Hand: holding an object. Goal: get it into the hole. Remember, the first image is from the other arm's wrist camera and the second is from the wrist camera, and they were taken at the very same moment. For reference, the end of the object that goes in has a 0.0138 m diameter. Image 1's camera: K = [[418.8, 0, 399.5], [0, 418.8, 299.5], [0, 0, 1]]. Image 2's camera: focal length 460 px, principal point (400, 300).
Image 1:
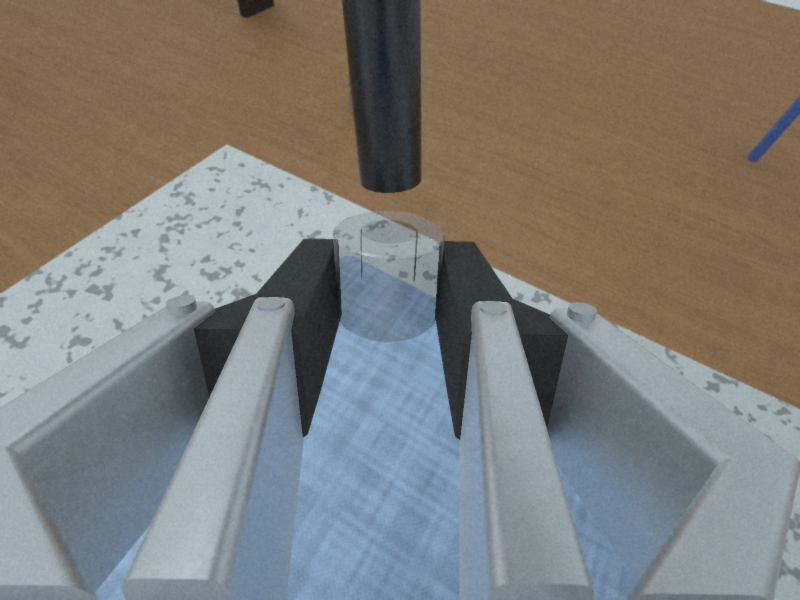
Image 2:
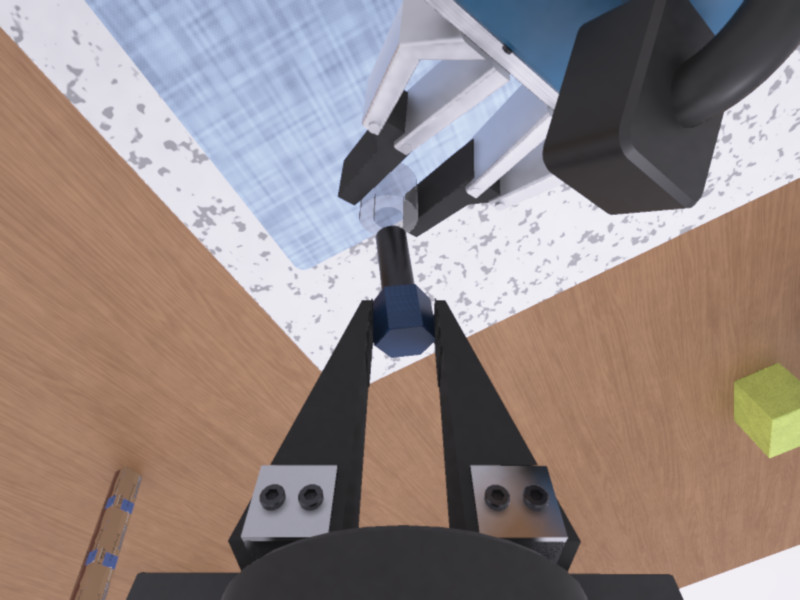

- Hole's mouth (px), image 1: (389, 231)
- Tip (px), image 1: (390, 179)
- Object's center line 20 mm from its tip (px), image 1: (385, 81)
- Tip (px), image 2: (391, 236)
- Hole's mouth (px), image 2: (388, 218)
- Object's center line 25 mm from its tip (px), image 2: (397, 280)
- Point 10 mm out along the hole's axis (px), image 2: (388, 234)
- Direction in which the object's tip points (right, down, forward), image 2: [-0.11, -0.79, 0.60]
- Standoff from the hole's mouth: 13.5 mm
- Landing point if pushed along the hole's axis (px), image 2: (391, 215)
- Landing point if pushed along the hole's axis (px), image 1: (389, 235)

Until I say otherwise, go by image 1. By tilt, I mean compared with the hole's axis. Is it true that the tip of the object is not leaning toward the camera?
Yes

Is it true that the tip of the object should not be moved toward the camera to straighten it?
No

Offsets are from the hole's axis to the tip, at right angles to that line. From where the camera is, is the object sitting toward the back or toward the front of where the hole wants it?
front

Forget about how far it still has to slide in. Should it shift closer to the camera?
No
